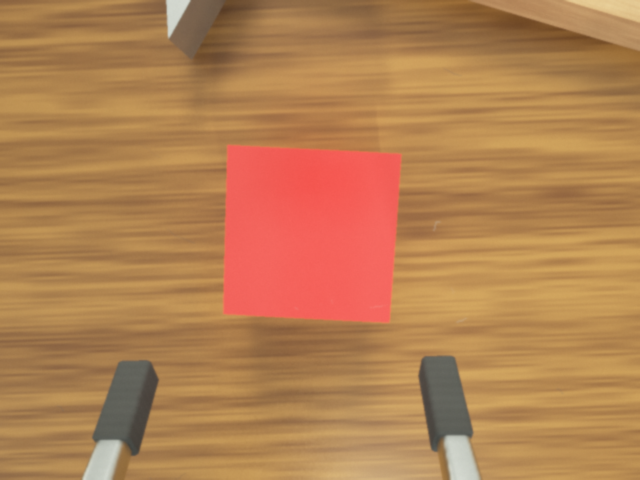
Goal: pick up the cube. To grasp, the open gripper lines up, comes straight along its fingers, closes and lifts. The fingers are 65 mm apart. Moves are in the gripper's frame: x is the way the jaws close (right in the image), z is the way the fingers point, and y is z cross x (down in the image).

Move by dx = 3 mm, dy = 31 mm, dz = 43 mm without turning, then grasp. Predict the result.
The fingers miss it, and close on air.

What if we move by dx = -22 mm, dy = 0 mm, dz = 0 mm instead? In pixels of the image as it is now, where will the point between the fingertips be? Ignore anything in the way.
[199, 369]

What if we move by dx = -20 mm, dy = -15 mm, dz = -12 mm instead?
[184, 381]

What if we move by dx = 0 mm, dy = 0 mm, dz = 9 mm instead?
[288, 336]

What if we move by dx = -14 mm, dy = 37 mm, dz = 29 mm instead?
[257, 355]
